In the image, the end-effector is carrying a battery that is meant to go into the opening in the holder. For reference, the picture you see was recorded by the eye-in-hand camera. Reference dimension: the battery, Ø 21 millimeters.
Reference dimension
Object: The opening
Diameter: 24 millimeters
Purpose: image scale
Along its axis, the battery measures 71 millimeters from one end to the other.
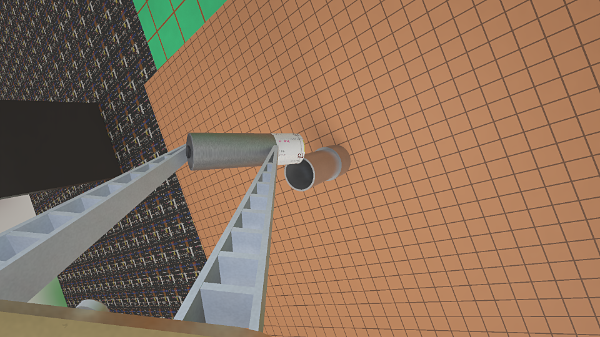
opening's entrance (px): [299, 173]
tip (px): [297, 148]
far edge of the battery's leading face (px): [289, 152]
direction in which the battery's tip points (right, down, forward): [0.84, -0.07, 0.54]
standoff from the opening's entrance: 8.4 mm
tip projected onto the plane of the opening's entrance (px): [303, 147]
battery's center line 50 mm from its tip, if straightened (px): [248, 158]
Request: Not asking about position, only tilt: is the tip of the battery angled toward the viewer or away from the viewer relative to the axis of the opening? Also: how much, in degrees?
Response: toward, 24°
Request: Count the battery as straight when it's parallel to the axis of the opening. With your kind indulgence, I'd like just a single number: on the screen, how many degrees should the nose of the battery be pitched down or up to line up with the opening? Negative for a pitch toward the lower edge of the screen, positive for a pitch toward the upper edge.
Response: +11°
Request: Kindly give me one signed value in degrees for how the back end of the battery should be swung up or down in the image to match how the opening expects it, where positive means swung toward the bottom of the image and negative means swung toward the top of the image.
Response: +11°
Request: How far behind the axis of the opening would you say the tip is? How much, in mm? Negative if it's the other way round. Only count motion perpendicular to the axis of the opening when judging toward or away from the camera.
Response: -9.6
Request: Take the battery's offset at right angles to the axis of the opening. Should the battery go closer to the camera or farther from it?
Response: Farther
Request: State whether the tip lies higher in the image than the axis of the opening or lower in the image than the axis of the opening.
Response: higher
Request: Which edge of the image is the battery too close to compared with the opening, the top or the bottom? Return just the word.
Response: top
